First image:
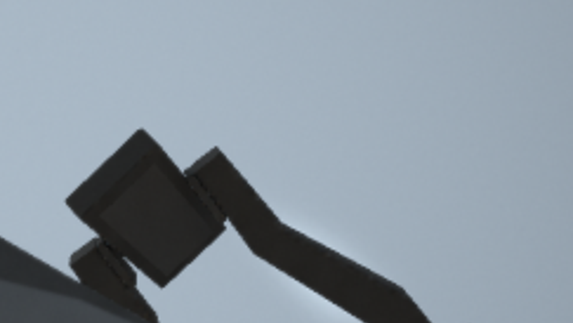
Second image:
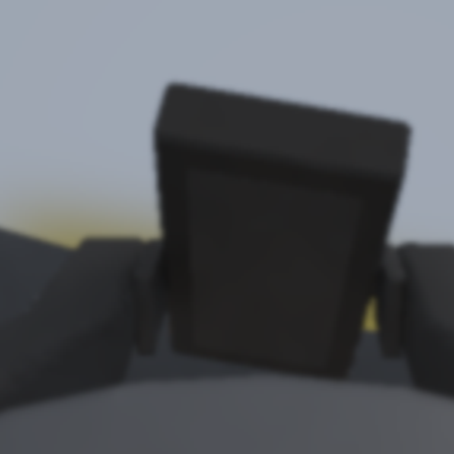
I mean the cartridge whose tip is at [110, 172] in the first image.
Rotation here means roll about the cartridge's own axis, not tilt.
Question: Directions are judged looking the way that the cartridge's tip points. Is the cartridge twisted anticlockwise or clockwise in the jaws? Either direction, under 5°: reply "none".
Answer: Clockwise
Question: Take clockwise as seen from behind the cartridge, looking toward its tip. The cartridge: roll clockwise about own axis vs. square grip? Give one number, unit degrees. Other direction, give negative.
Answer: 9.0
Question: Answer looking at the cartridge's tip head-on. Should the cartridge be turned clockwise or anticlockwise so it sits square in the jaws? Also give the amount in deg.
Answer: 9.0° clockwise
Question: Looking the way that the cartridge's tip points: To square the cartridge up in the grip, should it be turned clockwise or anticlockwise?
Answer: Anticlockwise
